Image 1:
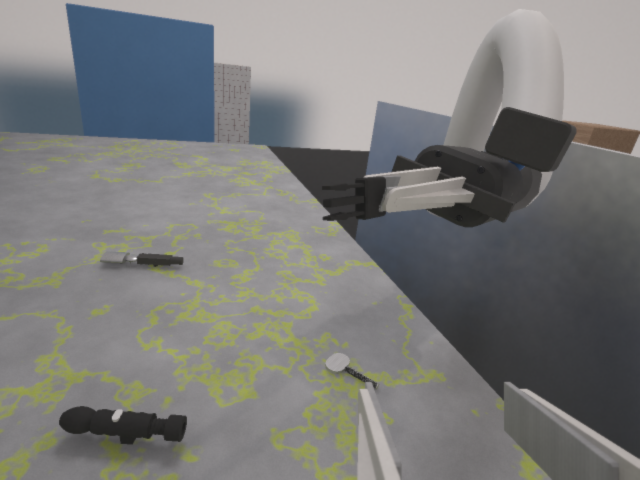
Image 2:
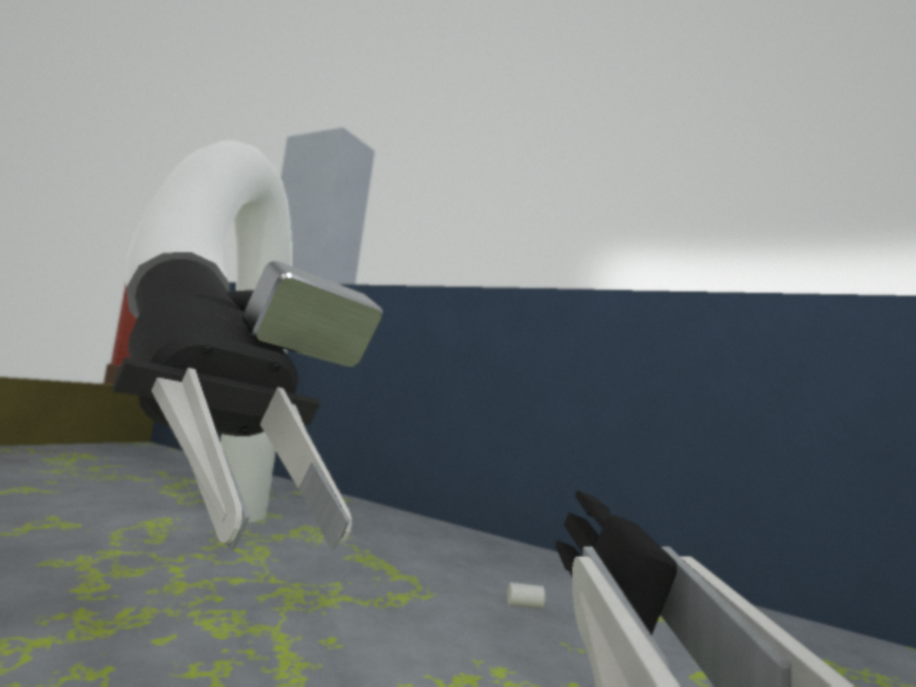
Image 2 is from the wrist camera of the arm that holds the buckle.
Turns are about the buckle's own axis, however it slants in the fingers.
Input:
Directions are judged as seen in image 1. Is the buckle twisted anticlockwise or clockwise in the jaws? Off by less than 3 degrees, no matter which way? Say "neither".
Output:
anticlockwise
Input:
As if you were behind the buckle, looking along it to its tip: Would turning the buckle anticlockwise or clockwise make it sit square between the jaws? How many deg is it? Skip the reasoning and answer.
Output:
21.9 degrees anticlockwise
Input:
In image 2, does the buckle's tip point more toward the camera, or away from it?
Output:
away
